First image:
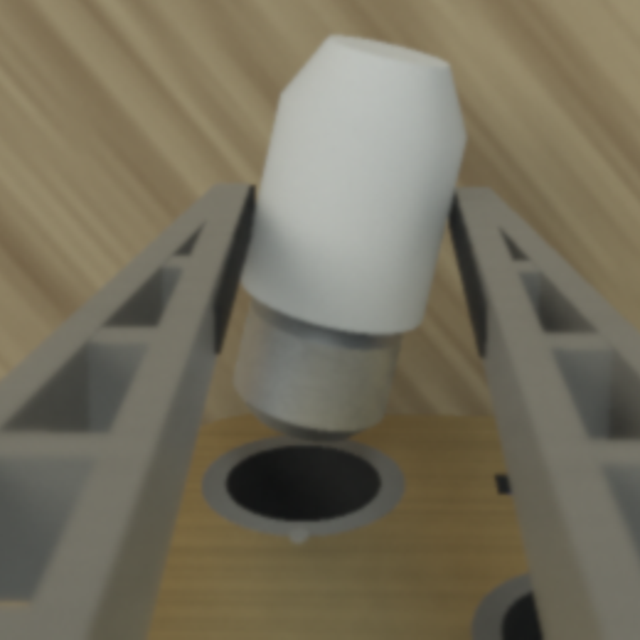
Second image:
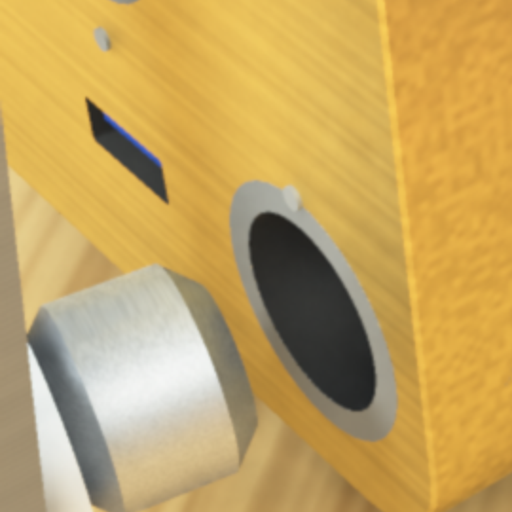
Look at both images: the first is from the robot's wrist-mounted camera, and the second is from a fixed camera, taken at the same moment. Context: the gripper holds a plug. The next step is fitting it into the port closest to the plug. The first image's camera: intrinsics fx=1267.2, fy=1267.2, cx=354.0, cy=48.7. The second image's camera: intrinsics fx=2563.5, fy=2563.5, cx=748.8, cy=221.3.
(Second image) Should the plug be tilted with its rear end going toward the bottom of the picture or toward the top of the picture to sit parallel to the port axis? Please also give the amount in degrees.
down, 7 degrees
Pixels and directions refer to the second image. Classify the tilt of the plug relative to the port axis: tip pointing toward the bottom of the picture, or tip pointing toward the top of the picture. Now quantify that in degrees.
down, 7 degrees
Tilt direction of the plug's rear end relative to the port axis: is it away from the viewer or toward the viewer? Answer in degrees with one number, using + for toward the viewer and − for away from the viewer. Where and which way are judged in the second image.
-10
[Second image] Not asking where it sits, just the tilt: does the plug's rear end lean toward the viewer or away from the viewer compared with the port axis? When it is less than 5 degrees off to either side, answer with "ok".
away
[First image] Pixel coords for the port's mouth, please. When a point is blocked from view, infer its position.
(303, 481)
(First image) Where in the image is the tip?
(304, 416)
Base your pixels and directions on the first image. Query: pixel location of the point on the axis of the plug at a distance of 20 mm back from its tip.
(344, 243)
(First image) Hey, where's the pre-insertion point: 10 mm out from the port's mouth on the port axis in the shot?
(304, 396)
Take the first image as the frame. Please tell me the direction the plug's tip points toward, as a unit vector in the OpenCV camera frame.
[-0.22, 0.97, 0.12]
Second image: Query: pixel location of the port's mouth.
(311, 312)
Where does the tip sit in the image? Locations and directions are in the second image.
(226, 356)
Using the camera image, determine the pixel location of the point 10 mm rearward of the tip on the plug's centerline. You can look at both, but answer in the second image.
(100, 405)
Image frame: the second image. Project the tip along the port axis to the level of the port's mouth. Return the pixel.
(311, 312)
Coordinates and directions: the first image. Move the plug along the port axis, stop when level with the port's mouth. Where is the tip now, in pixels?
(303, 481)
